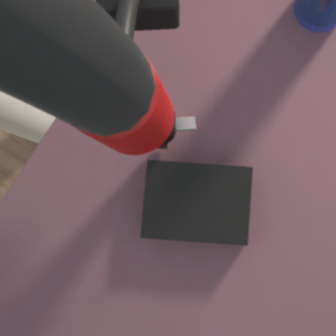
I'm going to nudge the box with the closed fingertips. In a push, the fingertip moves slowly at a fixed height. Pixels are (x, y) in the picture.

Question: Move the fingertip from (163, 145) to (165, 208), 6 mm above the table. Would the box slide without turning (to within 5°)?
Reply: No.
